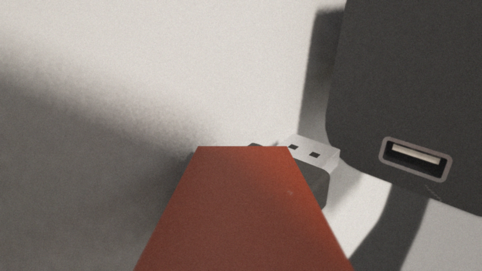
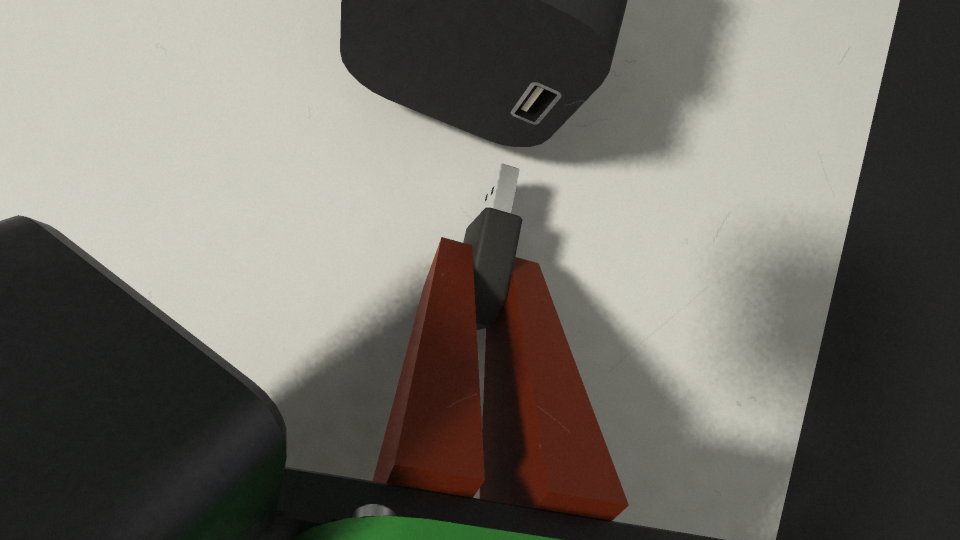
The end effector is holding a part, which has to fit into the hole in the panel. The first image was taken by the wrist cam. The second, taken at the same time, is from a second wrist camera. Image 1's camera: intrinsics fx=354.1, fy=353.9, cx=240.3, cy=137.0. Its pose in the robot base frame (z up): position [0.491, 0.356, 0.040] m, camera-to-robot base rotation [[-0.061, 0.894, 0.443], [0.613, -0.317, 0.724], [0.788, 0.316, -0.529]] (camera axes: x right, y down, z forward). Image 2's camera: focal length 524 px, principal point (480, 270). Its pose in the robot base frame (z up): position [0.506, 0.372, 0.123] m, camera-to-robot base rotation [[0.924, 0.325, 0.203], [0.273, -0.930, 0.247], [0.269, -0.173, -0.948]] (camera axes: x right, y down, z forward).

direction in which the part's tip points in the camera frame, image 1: [0.62, -0.39, 0.68]
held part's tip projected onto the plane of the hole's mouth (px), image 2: (511, 145)
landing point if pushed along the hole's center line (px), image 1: (330, 137)
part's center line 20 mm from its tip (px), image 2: (486, 255)
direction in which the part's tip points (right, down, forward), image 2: [0.20, -0.95, 0.22]
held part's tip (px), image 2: (503, 174)
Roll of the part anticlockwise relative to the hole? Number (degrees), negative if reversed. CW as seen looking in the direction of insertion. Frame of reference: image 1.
0.9
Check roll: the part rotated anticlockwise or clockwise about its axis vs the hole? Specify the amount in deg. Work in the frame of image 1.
0.9 degrees anticlockwise
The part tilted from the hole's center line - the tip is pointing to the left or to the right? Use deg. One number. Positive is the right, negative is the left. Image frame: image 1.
0.7
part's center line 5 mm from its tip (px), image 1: (304, 158)
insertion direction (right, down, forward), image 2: [0.27, -0.93, 0.25]
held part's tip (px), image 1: (315, 148)
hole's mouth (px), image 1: (413, 158)
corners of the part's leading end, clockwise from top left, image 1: (293, 132), (340, 149), (338, 166), (292, 148)
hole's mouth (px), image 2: (534, 104)
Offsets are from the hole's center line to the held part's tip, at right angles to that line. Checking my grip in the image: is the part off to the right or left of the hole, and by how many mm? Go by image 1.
Left, 19.3 mm
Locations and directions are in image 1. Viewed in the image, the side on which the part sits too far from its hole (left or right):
Left
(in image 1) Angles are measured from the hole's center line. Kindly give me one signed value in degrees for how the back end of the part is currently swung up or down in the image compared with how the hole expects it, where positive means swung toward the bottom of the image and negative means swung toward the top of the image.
+4.5°
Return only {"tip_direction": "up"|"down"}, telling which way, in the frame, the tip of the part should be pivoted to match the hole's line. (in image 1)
{"tip_direction": "down"}
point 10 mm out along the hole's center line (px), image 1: (400, 177)
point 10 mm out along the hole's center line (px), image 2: (522, 147)
